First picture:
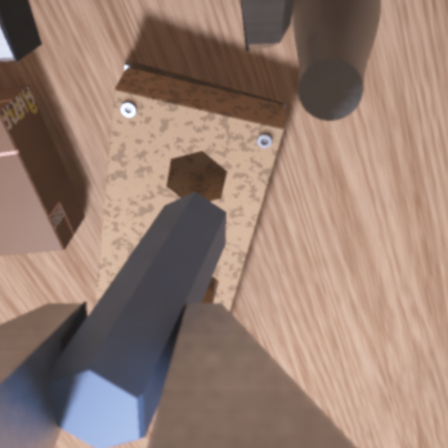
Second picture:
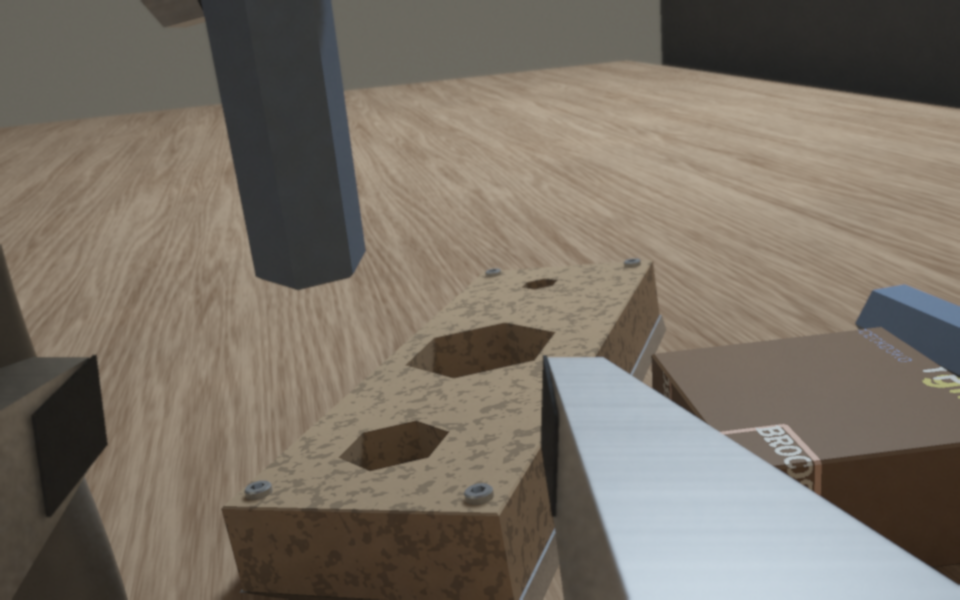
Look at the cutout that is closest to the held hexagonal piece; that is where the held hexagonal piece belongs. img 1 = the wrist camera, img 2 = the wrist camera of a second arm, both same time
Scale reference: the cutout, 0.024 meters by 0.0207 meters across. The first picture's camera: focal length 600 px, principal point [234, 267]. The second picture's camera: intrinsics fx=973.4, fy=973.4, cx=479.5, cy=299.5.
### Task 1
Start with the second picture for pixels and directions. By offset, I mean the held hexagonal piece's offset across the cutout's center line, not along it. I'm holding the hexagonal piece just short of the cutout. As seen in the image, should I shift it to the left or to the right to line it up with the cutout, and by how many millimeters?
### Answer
To the right, 8 mm

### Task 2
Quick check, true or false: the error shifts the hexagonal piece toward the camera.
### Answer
True

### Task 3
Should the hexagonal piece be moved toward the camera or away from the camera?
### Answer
away from the camera

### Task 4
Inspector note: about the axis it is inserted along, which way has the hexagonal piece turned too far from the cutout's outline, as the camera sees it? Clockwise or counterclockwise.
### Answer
counterclockwise

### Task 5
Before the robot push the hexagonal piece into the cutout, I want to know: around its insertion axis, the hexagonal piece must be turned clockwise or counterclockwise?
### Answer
Clockwise

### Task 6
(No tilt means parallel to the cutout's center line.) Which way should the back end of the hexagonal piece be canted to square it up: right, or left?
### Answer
It should be canted left.

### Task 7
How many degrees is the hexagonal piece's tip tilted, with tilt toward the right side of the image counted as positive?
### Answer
-3°

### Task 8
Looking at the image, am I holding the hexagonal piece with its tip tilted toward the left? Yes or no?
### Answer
Yes

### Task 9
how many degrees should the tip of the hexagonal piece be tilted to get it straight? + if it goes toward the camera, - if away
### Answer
+11°

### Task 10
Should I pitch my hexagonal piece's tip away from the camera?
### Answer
No.

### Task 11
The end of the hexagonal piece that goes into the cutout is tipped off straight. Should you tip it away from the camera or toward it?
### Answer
toward
